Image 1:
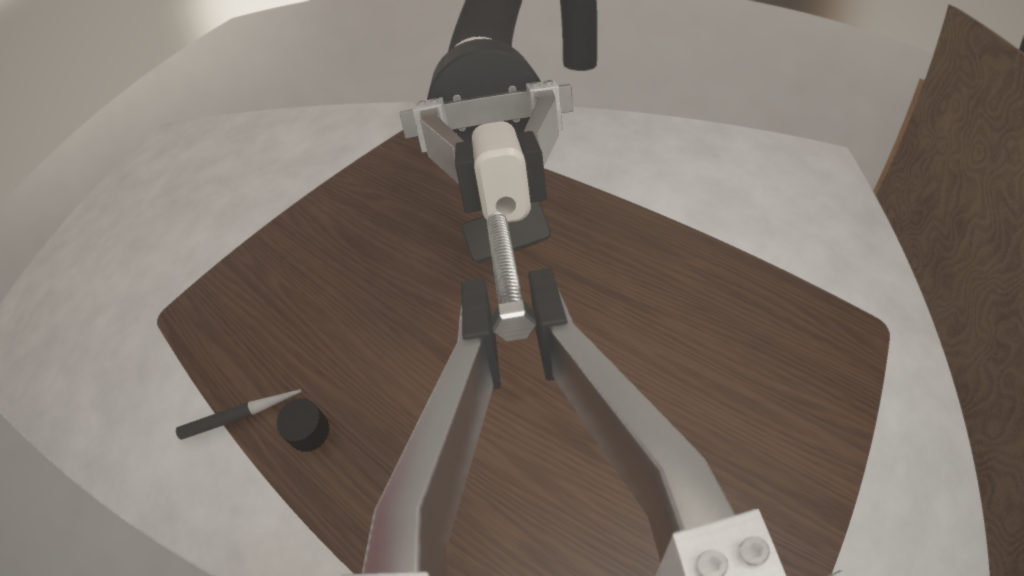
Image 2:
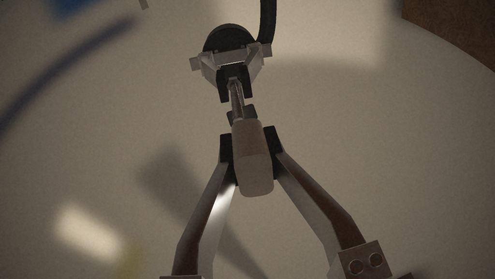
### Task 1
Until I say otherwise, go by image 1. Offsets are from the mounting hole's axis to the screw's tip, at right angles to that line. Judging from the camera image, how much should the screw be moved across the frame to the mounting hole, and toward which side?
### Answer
4.6 mm toward the right

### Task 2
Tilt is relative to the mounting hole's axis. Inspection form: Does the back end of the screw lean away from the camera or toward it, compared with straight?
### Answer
The back end leans 7° away from the camera.
